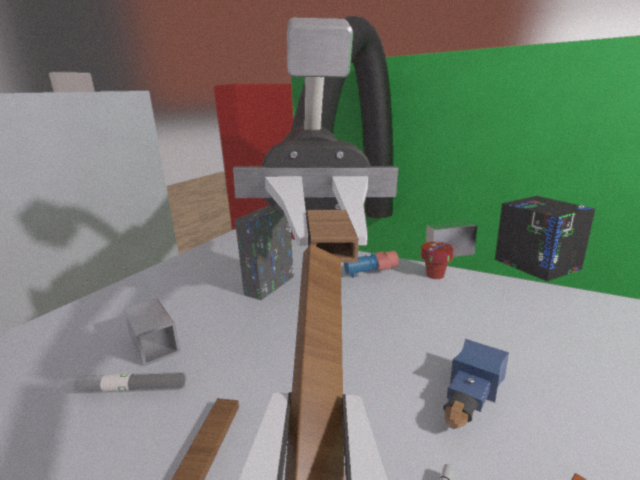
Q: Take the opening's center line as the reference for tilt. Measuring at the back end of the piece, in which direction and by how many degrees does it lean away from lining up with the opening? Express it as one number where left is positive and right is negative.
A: +10°
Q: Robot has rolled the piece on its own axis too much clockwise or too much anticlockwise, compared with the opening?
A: clockwise
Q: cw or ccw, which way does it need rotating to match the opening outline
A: ccw
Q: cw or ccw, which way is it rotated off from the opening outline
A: cw
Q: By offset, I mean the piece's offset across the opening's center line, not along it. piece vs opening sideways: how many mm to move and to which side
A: 6 mm, right
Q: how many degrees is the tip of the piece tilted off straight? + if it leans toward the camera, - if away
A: +21°
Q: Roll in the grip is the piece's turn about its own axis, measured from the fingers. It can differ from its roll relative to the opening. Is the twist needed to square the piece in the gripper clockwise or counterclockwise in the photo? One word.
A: counterclockwise
